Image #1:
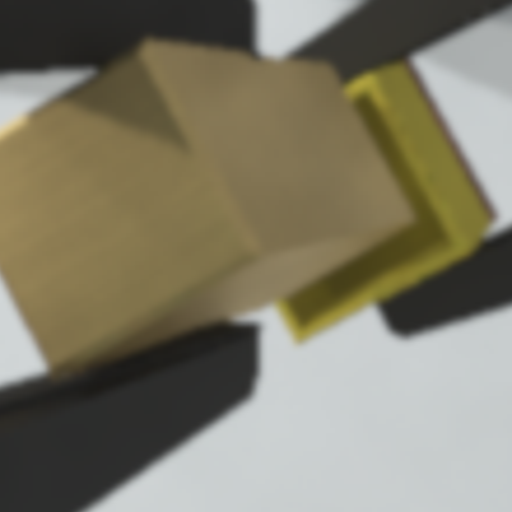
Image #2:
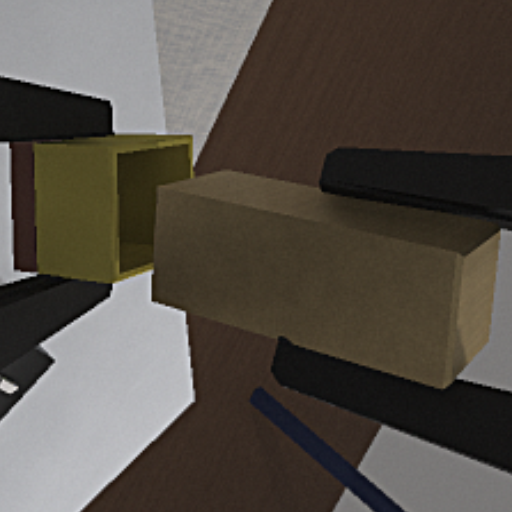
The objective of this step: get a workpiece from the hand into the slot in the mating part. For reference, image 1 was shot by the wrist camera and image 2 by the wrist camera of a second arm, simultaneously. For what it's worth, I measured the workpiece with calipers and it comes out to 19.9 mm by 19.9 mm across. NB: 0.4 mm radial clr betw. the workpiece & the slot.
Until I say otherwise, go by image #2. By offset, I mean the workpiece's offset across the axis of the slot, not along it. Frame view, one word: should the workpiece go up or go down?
up

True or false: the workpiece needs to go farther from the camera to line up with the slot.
False

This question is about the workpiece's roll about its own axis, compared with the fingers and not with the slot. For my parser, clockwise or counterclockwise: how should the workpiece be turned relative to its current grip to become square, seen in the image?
clockwise

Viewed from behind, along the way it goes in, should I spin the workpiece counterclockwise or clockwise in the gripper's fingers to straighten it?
clockwise

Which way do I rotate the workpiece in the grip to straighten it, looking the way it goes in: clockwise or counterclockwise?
clockwise

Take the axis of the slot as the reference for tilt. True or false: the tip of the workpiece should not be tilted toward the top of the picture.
True

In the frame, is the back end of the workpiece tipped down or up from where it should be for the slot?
down
